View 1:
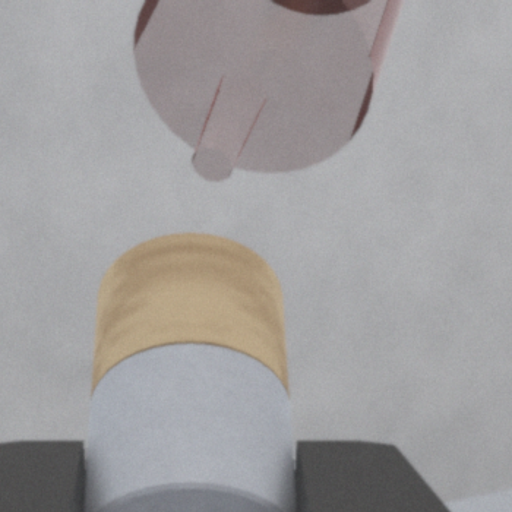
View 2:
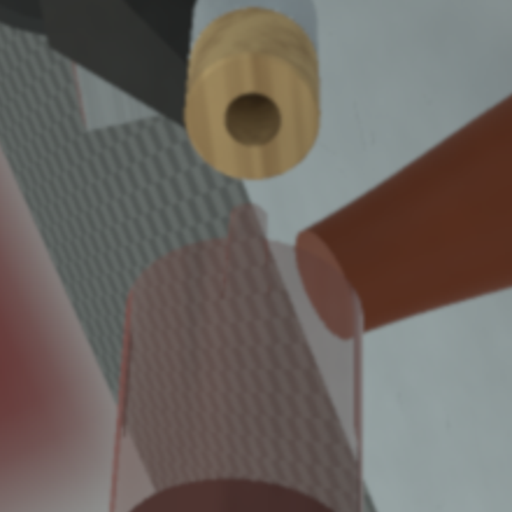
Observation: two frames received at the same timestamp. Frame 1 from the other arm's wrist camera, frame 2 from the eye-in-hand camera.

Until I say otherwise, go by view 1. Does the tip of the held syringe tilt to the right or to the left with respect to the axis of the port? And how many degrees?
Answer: Left, 16°
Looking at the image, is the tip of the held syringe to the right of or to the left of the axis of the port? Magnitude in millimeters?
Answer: Right, 1.9 mm
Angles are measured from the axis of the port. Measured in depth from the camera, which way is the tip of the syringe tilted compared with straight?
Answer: Away from the camera
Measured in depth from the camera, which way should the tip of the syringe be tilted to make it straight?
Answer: Toward the camera
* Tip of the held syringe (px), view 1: (211, 164)
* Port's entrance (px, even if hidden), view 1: (190, 301)
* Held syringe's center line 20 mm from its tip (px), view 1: (267, 31)
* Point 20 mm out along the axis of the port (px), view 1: (190, 145)
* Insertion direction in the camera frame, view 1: [0.00, 0.82, -0.57]
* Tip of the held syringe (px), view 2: (248, 215)
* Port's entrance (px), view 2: (252, 119)
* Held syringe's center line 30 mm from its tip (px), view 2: (238, 457)
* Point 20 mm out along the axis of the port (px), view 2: (250, 215)
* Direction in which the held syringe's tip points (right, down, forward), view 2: [0.01, -0.88, 0.48]
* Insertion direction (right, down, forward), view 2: [-0.01, -0.71, 0.71]
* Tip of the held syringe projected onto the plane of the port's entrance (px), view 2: (250, 136)
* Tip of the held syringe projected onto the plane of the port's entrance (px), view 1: (214, 298)
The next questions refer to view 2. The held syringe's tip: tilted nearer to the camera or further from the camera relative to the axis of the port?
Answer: Nearer
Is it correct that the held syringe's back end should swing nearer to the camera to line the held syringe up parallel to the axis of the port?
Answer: Yes
